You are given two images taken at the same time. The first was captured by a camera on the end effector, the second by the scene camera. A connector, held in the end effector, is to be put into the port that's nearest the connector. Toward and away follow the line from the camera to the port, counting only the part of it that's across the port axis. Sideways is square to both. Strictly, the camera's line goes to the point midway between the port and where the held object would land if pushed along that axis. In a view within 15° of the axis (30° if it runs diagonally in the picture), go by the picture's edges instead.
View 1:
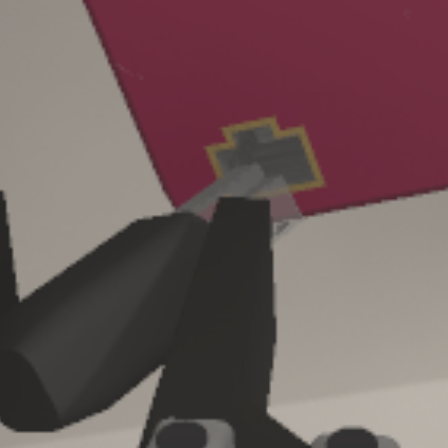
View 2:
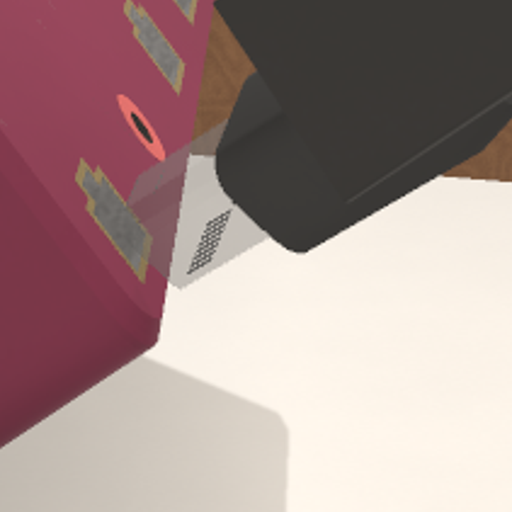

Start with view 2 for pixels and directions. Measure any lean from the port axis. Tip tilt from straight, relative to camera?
27° away from the camera.
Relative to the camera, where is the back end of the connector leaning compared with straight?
Toward the camera
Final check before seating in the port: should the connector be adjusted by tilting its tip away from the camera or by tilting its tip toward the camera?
It should be adjusted by tilting its tip 27° toward the camera.
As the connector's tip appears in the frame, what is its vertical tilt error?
Tip tilted up
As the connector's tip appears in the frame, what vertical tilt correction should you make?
Tip tilted down
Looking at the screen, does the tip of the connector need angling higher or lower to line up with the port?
Lower
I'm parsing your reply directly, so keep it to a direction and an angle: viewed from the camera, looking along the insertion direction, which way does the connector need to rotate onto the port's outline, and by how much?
clockwise 11°
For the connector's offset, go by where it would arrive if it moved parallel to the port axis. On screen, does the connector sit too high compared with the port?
No
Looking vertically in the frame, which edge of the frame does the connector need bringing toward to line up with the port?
The top edge
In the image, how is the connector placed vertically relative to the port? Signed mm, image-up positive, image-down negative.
-3.2 mm
